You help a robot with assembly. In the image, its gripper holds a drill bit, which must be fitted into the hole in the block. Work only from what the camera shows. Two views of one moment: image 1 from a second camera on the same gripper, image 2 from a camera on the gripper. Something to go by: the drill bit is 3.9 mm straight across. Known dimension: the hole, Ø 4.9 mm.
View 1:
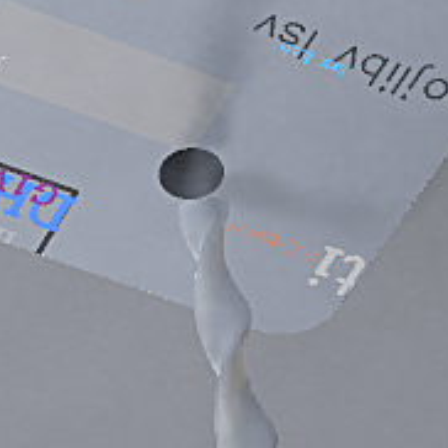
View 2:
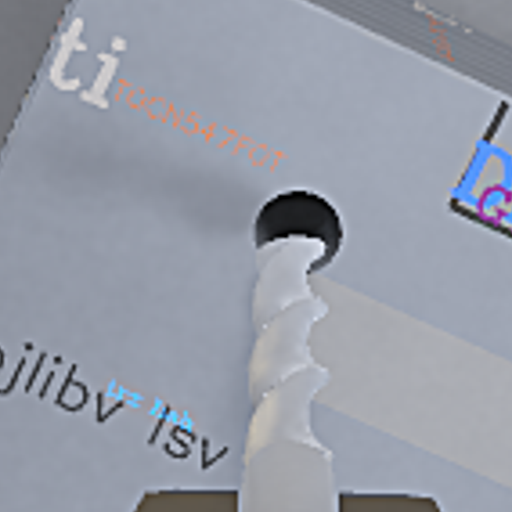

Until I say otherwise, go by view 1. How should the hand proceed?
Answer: It's lined up and straight, so push it straight in.
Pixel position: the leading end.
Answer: (202, 206)
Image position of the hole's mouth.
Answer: (191, 173)
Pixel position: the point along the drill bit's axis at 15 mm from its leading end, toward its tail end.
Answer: (235, 378)
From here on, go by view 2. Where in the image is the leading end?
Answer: (290, 252)
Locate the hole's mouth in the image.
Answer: (297, 233)
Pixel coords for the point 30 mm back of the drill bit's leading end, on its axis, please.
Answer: (288, 468)
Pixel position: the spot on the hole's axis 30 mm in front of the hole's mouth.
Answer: (297, 438)
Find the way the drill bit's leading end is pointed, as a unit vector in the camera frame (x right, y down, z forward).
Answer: [0.00, -0.32, 0.95]
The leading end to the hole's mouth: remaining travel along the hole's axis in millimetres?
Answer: 3 mm
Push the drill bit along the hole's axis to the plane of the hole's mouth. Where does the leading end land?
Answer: (290, 233)
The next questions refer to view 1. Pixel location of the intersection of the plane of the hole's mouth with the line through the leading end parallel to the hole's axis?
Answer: (196, 173)
